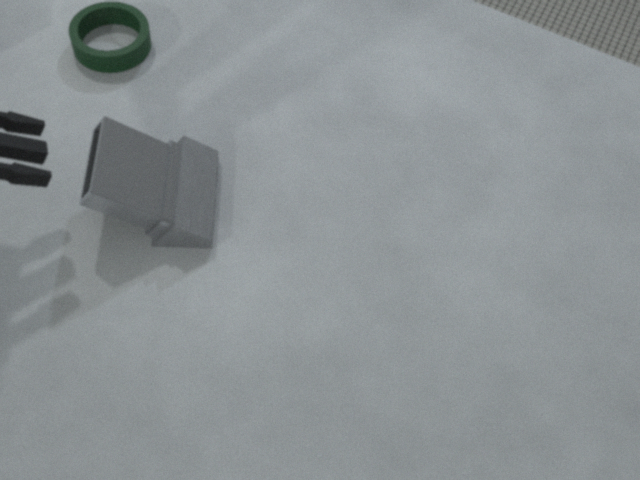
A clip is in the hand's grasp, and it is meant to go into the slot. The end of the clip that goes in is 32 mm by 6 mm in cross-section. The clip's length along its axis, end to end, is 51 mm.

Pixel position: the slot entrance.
x=91, y=159

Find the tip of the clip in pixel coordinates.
x=45, y=153

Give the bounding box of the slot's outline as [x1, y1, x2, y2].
[80, 120, 102, 199]

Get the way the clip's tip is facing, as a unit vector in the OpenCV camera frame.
[0.80, 0.13, 0.59]

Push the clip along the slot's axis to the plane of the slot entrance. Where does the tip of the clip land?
x=89, y=170

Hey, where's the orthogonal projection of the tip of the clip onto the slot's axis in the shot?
x=48, y=141

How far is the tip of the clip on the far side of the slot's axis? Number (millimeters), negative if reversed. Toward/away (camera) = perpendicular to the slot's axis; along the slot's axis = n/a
-3

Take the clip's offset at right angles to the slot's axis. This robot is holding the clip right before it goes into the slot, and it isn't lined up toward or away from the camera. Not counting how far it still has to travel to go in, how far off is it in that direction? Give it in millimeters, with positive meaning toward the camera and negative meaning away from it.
+3 mm

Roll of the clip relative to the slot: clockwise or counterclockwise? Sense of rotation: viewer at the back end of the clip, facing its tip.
Counterclockwise

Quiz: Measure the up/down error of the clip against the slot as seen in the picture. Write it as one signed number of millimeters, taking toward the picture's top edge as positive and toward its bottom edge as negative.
-4 mm

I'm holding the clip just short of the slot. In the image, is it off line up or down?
down

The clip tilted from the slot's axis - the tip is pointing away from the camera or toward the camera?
Away

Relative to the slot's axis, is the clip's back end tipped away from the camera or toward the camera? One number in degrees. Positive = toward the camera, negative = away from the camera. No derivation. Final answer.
4

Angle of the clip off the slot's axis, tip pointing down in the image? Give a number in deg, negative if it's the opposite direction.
-11

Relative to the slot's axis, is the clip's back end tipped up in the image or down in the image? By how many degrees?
Down, 11°
